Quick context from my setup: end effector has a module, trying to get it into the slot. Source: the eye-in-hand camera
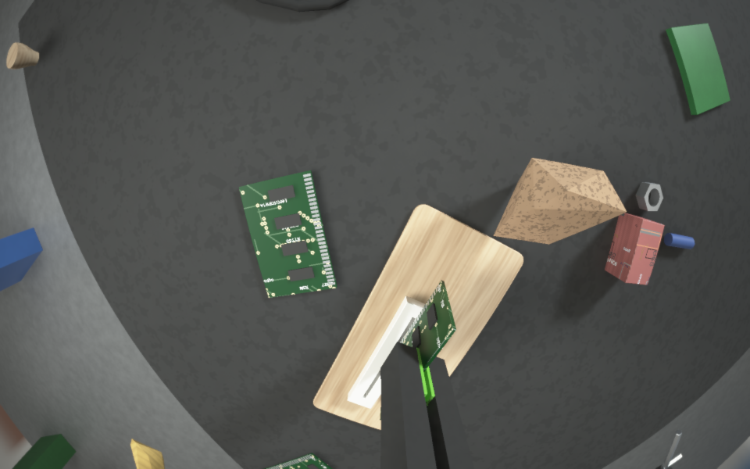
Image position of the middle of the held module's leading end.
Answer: [411, 327]
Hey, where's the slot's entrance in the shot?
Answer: [387, 361]
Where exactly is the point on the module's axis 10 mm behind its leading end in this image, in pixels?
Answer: [412, 339]
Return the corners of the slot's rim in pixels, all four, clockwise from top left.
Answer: [411, 318], [415, 319], [365, 397], [362, 396]
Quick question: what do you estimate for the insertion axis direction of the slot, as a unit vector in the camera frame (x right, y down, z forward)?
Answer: [0.01, -0.25, 0.97]
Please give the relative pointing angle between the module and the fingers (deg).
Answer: 6.6°
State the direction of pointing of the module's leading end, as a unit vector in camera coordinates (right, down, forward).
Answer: [0.06, -0.35, 0.94]
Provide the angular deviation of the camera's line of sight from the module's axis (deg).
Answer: 36.3°
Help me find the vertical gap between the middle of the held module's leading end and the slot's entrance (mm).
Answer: 3.6 mm
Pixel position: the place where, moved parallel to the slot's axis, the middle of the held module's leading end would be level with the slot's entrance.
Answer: [411, 324]
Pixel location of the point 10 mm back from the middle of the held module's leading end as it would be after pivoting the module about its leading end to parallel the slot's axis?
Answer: [413, 337]
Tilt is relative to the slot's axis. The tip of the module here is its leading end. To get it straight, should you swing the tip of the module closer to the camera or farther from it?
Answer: farther
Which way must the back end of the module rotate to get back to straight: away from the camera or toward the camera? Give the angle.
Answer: Toward the camera, 5.6°
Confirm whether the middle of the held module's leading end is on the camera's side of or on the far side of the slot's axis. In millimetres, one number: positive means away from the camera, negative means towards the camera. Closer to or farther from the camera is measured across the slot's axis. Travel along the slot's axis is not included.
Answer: -22.5
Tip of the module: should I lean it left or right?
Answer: Left.
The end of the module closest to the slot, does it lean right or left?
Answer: It leans right.
